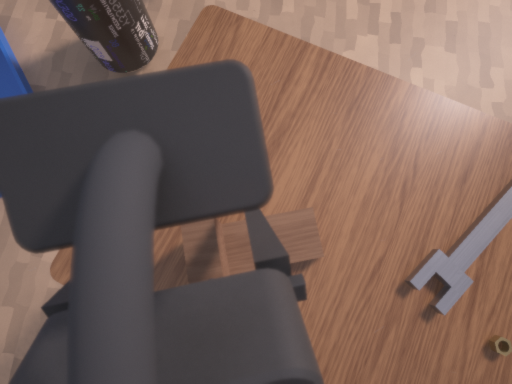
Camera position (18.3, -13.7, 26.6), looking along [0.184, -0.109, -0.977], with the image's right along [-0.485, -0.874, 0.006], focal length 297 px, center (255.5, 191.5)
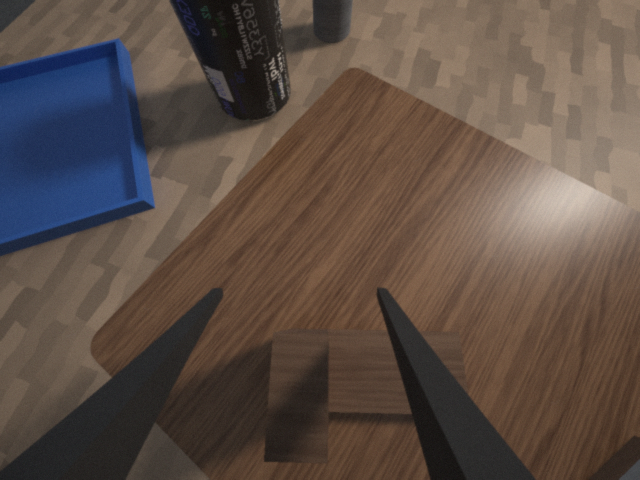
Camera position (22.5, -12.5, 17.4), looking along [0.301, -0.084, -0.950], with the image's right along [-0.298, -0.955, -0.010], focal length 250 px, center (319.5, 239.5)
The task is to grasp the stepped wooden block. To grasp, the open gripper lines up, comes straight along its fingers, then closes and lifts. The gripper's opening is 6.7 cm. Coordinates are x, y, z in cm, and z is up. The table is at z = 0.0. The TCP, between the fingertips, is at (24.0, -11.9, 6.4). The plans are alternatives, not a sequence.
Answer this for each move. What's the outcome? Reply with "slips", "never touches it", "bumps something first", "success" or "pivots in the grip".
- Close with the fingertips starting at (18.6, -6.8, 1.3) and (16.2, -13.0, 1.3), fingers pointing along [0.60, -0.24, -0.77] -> never touches it
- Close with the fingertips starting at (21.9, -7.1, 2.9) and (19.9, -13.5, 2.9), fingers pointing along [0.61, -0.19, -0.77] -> success
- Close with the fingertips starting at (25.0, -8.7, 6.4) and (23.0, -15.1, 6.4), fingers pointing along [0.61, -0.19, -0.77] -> never touches it
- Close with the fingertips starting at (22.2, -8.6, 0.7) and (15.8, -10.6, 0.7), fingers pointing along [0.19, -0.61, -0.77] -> slips
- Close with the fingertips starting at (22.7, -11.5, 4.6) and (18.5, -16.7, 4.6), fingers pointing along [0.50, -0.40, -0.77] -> bumps something first
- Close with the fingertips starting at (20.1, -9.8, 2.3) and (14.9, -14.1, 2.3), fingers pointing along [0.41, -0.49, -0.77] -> bumps something first
